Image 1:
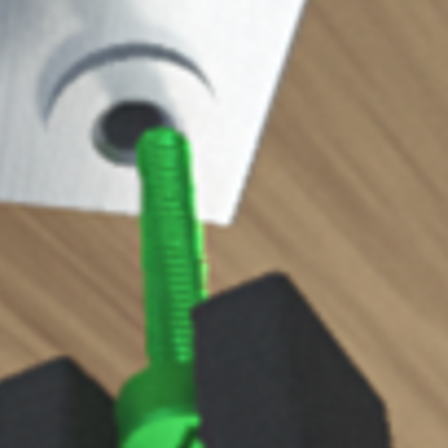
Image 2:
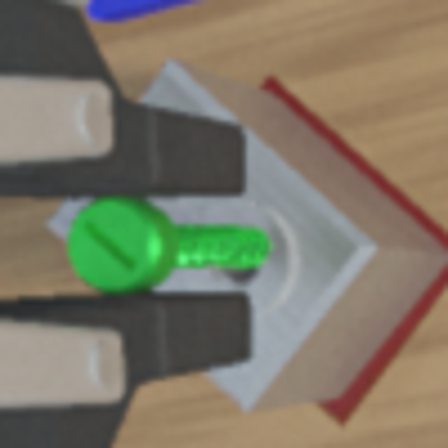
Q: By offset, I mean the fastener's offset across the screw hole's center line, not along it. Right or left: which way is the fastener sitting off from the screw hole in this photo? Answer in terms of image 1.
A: right
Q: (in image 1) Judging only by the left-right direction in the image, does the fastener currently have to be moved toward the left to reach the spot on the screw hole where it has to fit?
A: Yes
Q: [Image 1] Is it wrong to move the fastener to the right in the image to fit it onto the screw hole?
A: Yes
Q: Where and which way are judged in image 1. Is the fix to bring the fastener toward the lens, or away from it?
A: Toward the lens, 1.8 mm.
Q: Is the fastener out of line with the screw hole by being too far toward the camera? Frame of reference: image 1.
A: No
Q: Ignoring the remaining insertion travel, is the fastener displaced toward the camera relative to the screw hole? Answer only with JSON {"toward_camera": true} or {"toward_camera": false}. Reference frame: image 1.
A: {"toward_camera": false}
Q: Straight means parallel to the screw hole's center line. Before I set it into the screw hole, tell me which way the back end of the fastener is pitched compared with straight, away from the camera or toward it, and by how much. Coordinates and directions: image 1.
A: Away from the camera by 4.7°
